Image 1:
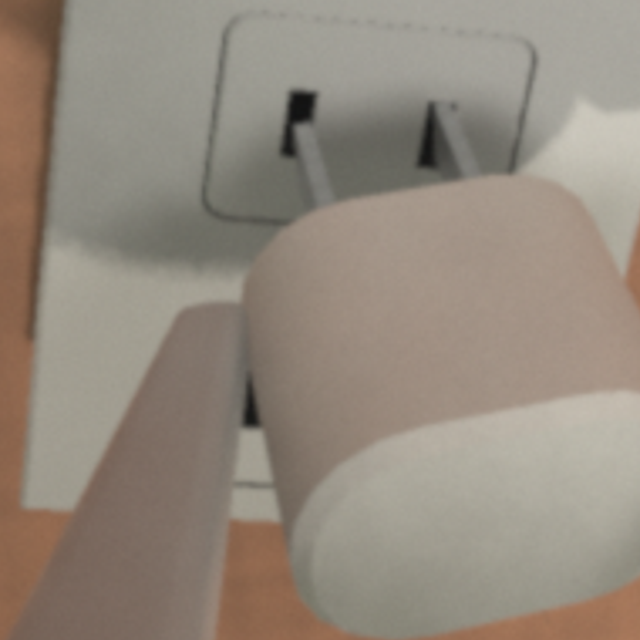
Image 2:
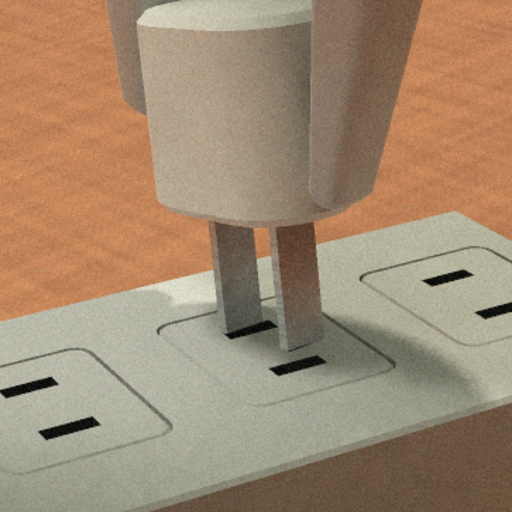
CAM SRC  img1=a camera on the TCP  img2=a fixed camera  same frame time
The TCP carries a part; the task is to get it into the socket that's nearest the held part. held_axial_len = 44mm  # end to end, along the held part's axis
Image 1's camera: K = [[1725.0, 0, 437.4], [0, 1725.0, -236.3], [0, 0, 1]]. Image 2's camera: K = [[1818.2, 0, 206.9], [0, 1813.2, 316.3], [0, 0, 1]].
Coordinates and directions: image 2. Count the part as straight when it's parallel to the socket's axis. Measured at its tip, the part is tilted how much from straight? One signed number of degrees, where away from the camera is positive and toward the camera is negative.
-8°
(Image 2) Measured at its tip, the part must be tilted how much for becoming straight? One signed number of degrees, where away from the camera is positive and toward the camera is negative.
+8°
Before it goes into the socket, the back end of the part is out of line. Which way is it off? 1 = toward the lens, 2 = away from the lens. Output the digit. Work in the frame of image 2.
2
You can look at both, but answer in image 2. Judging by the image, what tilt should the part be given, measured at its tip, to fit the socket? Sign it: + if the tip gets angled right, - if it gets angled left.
-5°
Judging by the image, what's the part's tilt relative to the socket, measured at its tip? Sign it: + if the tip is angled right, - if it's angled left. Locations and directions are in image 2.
5°
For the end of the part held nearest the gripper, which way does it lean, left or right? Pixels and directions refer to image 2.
left
